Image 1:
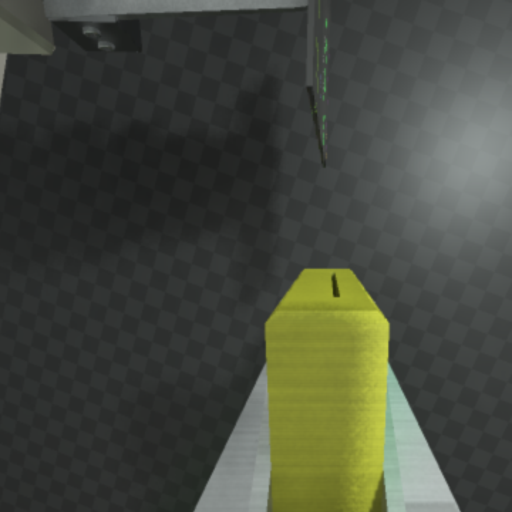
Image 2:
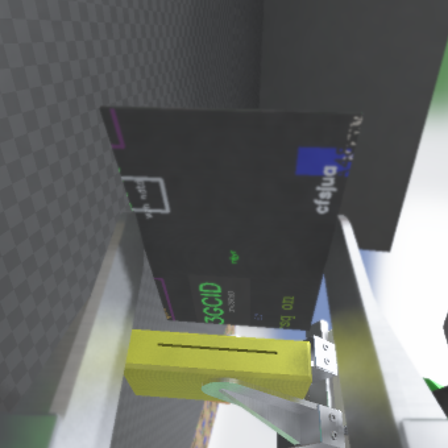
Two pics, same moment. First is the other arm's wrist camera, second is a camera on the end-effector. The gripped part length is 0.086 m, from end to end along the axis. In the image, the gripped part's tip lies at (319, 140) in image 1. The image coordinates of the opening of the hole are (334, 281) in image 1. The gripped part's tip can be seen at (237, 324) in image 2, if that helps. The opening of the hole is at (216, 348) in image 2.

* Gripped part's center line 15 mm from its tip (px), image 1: (321, 60)
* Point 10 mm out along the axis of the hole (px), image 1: (334, 240)
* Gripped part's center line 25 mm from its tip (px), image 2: (235, 285)
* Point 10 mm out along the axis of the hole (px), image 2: (216, 338)
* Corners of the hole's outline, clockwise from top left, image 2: (159, 343), (275, 351), (275, 354), (158, 345)
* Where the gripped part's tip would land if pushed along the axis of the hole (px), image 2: (236, 357)
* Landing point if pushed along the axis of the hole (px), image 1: (319, 285)
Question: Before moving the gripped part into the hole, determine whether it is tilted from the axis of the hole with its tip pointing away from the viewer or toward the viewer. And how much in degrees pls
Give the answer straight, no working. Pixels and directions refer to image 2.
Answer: Toward, 2 degrees
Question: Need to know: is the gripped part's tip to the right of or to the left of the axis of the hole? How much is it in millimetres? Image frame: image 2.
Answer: Right, 8.5 mm
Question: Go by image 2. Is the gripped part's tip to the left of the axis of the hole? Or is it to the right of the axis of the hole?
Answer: Right
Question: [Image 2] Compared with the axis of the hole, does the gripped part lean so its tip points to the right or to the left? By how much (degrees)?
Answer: Right, 2 degrees
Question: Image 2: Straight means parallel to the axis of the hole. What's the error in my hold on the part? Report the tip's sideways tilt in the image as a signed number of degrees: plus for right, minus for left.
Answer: 2°
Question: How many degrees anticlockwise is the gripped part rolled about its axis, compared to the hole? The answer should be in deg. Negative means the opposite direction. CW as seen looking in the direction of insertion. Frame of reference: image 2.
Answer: -2
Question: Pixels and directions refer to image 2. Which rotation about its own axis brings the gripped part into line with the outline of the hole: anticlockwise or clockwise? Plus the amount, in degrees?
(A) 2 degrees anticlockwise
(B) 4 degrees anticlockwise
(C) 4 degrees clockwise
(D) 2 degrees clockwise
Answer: A
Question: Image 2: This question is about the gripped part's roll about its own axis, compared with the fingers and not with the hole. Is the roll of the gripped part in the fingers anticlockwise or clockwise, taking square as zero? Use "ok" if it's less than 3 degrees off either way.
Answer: Clockwise
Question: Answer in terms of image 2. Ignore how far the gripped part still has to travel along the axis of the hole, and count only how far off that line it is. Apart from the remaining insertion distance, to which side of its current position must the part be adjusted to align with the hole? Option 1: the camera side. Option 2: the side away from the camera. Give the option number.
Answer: 2
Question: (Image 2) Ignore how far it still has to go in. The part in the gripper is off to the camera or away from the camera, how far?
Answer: To the camera, 4.3 mm.
